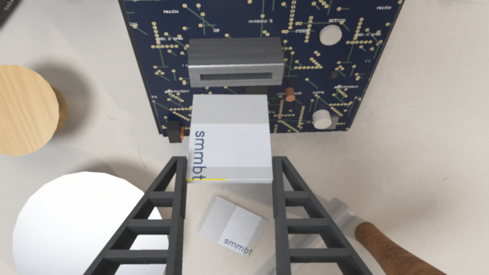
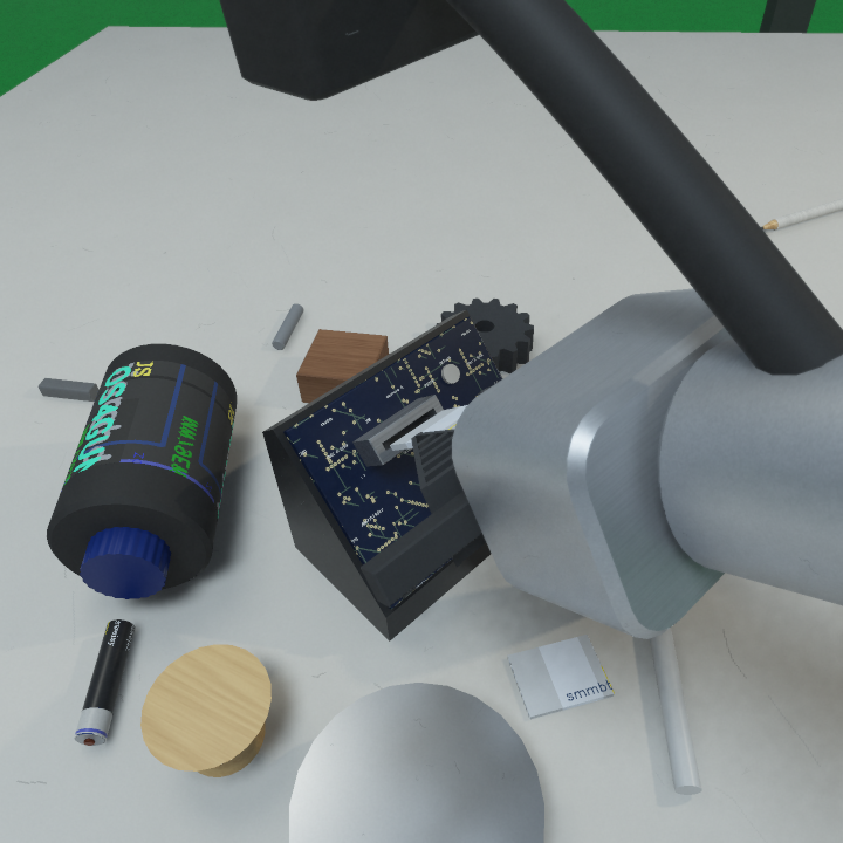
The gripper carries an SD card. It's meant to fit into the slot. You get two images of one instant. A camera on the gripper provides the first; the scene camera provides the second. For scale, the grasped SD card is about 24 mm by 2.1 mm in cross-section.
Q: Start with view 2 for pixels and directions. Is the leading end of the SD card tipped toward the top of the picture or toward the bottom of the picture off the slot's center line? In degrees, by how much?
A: 0 deg
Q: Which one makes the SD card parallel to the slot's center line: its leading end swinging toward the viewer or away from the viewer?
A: Toward
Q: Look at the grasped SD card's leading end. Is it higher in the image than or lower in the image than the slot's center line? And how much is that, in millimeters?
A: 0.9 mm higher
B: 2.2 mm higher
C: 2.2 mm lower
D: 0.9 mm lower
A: D
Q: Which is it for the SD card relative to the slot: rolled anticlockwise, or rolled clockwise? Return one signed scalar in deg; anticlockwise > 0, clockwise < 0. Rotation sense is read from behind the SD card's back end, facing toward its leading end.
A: -1
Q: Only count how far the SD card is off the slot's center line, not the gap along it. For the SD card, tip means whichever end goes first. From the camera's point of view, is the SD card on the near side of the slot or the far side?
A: The near side.
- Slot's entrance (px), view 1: (236, 76)
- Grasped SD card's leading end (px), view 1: (230, 96)
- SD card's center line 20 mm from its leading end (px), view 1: (229, 146)
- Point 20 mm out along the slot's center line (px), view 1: (238, 122)
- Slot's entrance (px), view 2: (410, 428)
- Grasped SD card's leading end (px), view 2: (417, 430)
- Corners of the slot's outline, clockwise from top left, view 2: (381, 443), (433, 407), (437, 415), (386, 450)
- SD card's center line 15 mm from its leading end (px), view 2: (438, 426)
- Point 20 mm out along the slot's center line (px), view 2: (439, 424)
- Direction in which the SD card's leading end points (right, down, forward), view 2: [-0.46, 0.09, 0.89]
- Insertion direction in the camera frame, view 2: [-0.49, 0.09, 0.87]
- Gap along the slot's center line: 9.0 mm
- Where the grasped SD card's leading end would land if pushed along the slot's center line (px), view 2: (405, 432)
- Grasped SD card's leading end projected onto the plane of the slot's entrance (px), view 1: (229, 76)
